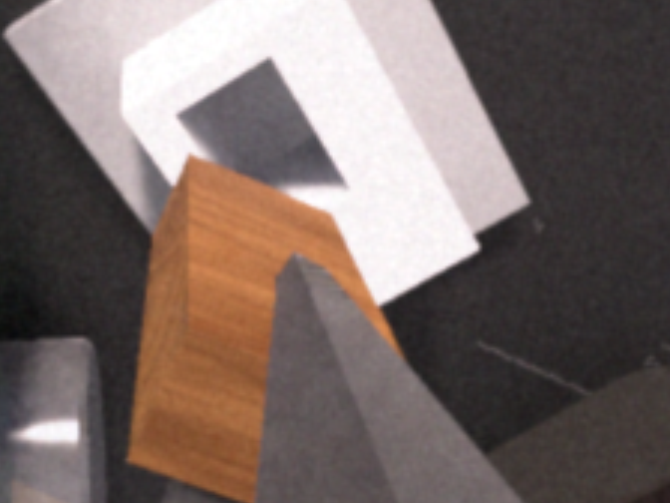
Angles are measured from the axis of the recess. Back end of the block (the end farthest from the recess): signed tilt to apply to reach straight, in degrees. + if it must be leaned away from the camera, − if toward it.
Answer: 8.6°
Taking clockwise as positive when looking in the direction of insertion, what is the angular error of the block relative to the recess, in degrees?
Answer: -34.4°
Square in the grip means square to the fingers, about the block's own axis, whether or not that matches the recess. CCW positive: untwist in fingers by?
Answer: -5.4°
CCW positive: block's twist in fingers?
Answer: +5.4°
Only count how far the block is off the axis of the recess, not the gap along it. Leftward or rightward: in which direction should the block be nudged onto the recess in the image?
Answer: Rightward
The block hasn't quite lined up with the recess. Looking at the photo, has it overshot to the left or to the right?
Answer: It has overshot to the left.
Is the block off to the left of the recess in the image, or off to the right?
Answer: It's off to the left.
